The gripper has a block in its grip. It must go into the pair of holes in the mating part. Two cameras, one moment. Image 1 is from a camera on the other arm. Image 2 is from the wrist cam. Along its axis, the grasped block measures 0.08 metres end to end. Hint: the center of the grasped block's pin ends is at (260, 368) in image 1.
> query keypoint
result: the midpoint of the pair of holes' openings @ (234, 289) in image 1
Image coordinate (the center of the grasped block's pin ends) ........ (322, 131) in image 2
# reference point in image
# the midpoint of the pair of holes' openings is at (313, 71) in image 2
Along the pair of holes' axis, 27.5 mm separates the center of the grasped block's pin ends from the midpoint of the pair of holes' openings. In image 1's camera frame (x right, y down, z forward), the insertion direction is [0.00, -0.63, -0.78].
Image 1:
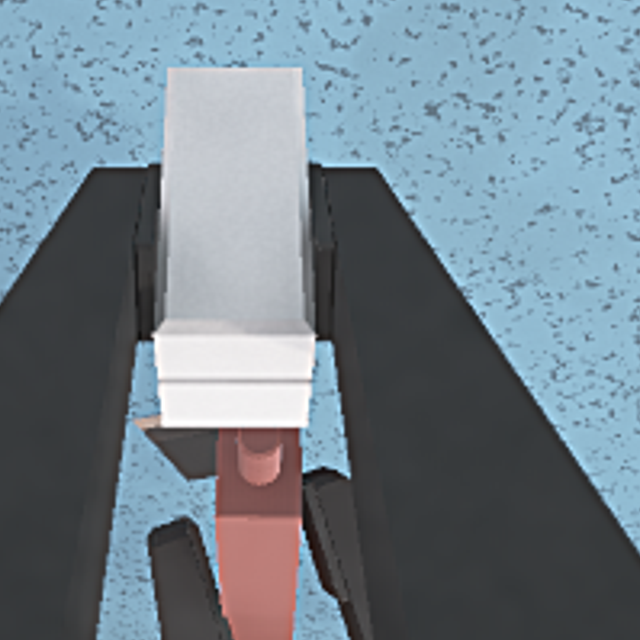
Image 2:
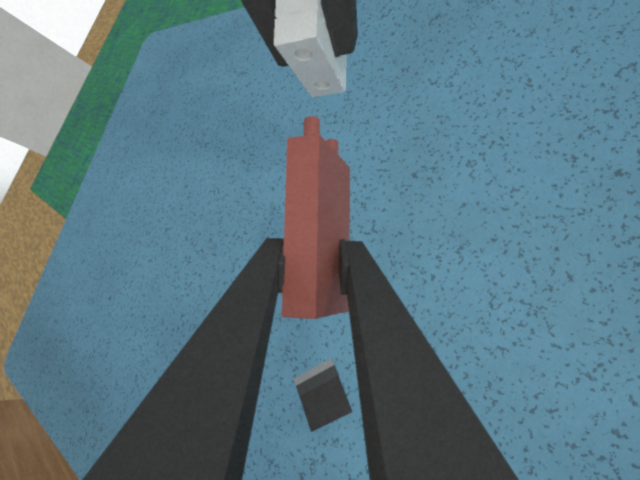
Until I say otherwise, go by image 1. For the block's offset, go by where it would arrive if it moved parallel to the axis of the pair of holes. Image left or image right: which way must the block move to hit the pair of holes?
Image left
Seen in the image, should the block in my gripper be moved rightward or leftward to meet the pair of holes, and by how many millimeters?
Leftward, 4.1 mm
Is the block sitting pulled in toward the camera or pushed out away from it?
Pushed out away from the camera, 3.0 mm.
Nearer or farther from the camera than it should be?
farther
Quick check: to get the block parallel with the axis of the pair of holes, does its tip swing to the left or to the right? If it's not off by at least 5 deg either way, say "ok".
ok
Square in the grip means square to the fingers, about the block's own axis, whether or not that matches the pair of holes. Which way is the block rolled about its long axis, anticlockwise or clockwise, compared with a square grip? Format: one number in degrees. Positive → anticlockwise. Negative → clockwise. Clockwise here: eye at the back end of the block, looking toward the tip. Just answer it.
23
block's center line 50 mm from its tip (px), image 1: (260, 496)
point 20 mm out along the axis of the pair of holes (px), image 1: (234, 360)
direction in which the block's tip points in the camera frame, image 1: [-0.02, -0.63, -0.78]
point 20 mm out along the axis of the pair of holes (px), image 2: (311, 113)
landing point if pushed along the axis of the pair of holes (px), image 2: (324, 73)
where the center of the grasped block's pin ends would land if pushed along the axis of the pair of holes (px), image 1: (263, 271)
